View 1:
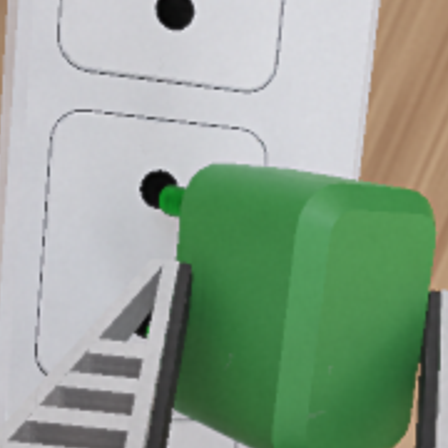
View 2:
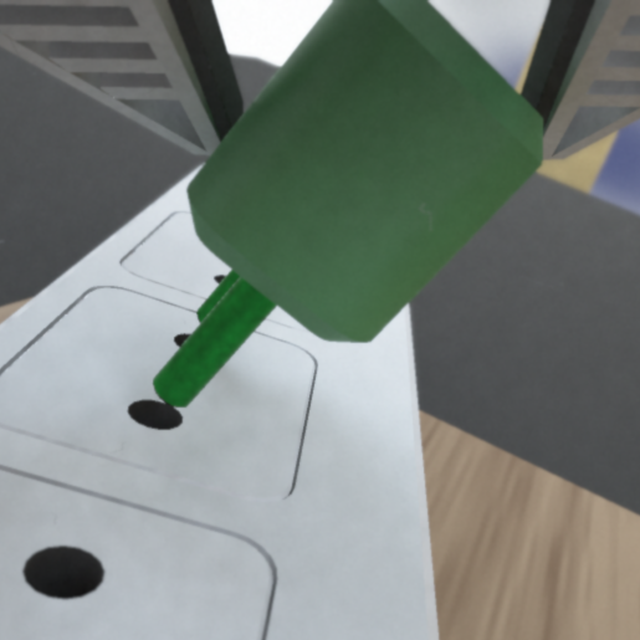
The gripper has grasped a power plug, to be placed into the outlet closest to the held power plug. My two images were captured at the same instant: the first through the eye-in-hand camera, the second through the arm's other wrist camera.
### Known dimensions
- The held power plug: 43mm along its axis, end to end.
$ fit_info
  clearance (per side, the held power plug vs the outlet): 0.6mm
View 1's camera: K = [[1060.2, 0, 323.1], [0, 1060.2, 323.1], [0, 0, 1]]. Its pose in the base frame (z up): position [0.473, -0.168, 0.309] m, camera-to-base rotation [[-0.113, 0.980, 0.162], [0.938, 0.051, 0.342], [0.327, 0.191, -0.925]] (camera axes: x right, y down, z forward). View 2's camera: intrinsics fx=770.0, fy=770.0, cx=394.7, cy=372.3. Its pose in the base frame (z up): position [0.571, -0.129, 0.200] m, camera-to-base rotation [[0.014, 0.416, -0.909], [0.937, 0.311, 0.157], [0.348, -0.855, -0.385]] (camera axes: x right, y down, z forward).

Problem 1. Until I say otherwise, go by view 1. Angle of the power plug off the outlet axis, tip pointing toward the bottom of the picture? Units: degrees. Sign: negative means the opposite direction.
-4

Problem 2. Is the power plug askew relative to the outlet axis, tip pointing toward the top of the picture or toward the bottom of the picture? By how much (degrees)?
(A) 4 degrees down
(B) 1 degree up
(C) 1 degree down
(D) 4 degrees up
D

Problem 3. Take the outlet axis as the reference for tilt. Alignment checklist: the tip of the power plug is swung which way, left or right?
left

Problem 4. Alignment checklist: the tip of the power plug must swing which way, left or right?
right

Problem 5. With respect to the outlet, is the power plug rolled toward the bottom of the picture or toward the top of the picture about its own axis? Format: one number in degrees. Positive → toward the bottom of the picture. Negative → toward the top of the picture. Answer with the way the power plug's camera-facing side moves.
0

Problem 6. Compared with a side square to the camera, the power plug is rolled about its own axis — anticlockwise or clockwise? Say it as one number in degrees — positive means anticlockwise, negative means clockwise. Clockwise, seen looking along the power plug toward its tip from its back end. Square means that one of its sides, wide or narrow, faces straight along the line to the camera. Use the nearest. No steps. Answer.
15

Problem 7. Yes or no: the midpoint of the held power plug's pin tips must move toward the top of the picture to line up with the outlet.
Yes

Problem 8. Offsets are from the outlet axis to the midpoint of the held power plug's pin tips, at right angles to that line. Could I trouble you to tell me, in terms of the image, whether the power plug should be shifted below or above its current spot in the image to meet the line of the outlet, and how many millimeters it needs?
Above, 1.2 mm
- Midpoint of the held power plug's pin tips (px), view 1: (163, 266)
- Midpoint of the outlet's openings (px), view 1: (153, 255)
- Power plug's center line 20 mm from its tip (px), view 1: (247, 293)
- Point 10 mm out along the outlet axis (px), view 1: (166, 264)
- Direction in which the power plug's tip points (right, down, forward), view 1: [-0.65, -0.21, 0.73]
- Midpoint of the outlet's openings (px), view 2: (177, 375)
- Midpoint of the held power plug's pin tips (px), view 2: (190, 356)
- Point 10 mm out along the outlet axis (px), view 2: (199, 298)
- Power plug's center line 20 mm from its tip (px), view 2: (304, 225)
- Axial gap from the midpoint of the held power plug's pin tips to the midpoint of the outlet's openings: 3.5 mm
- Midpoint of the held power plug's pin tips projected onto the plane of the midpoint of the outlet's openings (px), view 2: (183, 382)
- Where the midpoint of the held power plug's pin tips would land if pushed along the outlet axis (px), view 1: (159, 263)
